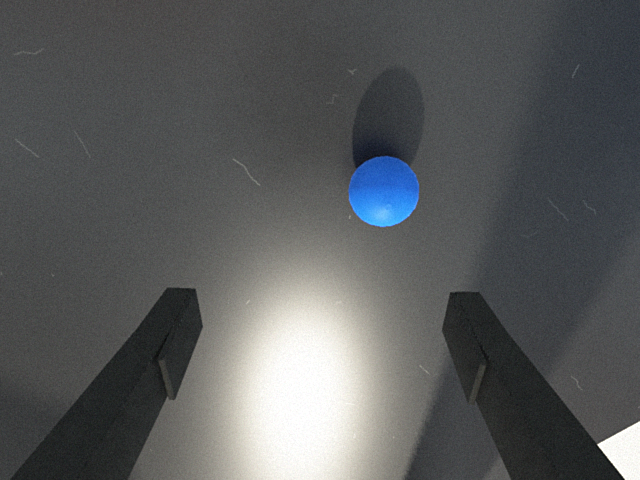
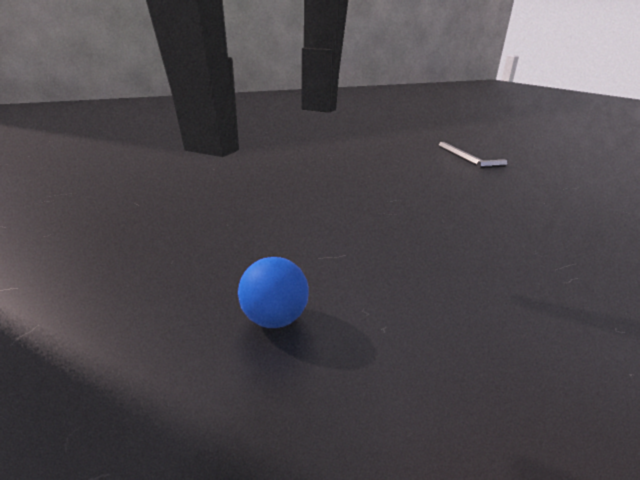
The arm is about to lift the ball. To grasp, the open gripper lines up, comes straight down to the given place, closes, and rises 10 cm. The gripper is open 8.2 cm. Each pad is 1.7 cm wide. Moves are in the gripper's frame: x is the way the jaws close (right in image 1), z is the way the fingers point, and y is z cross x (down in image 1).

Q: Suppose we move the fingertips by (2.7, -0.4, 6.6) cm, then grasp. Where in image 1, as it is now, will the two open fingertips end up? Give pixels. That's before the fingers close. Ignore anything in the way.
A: (294, 209) and (468, 211)

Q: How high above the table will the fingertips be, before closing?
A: 1.9 cm

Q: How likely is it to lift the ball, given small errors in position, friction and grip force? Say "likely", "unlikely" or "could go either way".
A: likely

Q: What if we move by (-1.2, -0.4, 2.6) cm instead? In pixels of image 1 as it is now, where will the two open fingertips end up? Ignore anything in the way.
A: (186, 256) and (399, 259)

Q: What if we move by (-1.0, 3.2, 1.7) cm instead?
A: (199, 339) and (398, 342)
